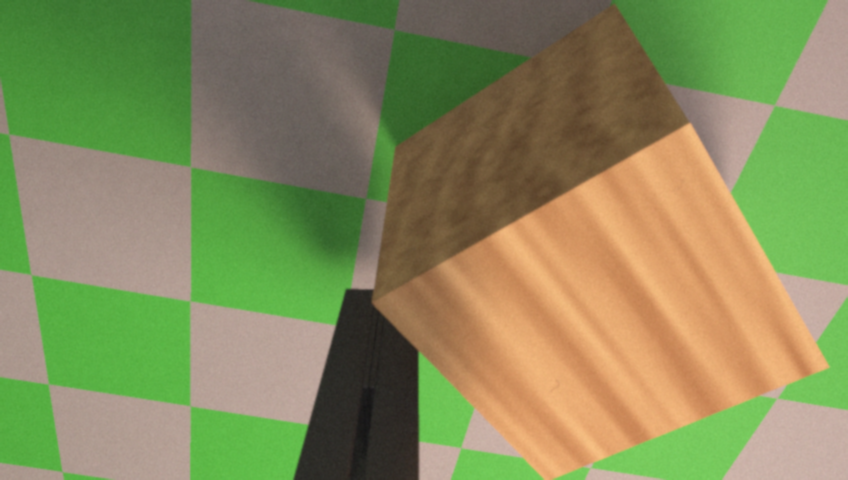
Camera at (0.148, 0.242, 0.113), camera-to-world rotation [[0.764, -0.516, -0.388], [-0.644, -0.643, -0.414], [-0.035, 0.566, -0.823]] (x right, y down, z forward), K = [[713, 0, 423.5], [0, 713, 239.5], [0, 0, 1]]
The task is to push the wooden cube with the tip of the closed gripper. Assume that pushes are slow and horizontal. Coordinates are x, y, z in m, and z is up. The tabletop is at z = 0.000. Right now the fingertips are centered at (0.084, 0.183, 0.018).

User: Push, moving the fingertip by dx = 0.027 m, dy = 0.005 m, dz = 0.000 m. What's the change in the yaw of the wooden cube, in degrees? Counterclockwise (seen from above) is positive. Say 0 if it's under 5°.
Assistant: -24

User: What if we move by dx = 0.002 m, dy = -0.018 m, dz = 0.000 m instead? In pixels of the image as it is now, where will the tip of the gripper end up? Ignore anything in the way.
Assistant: (452, 386)

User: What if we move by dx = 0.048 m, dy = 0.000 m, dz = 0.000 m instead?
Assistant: (613, 191)

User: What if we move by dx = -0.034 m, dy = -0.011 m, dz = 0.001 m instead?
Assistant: (293, 447)

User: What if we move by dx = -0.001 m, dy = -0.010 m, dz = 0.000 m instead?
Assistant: (417, 369)
